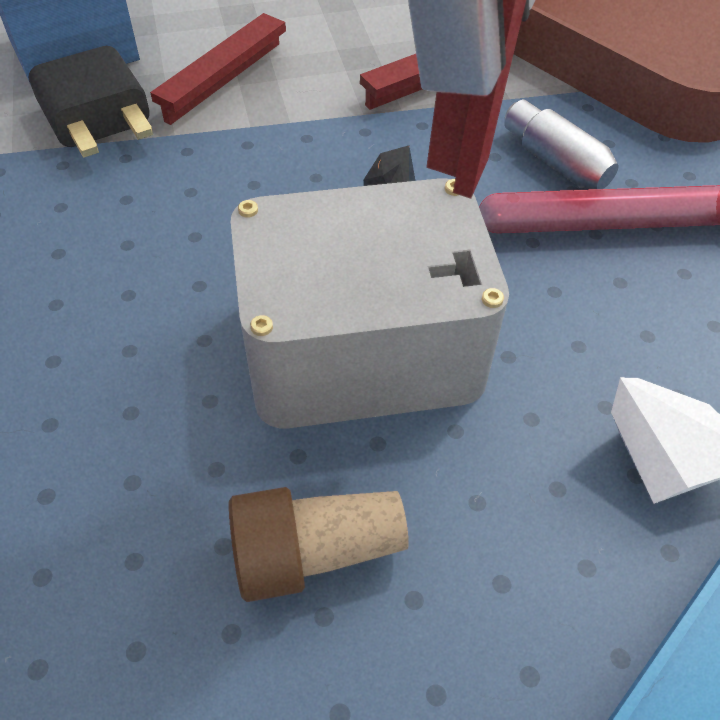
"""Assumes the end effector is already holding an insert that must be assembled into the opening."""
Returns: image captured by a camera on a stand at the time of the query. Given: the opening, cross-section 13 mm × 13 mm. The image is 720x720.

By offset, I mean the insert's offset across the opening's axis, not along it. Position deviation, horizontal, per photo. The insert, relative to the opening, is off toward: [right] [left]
Left

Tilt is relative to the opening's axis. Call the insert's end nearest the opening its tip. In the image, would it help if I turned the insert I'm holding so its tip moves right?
Yes

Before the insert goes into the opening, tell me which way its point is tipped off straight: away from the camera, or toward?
Away

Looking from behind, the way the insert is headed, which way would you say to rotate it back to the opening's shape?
Counterclockwise.

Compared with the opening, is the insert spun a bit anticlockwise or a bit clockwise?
clockwise

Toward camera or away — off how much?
8.2 mm toward the camera.

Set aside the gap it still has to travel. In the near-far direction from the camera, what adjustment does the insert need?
Move it farther from the camera.

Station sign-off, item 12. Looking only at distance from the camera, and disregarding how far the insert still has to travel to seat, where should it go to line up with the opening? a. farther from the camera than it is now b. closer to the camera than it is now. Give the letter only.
a
